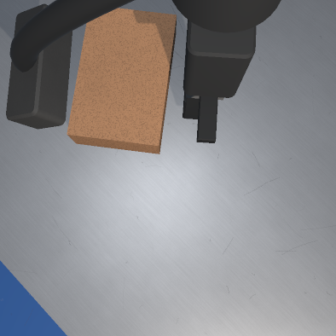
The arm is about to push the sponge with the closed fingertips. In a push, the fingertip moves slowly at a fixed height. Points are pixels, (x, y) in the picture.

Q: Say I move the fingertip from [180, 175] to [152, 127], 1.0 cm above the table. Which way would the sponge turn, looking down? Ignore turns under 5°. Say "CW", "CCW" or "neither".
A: CW
